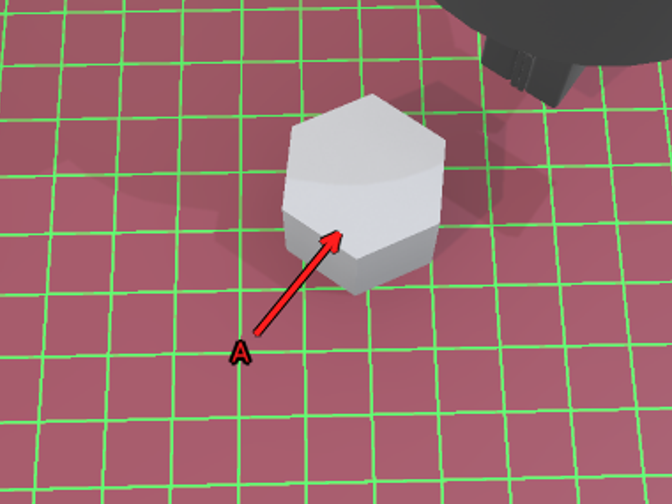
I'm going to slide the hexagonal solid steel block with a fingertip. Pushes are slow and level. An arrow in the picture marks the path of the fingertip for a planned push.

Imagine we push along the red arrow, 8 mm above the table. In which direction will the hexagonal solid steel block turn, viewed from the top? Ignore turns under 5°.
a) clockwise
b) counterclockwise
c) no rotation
c
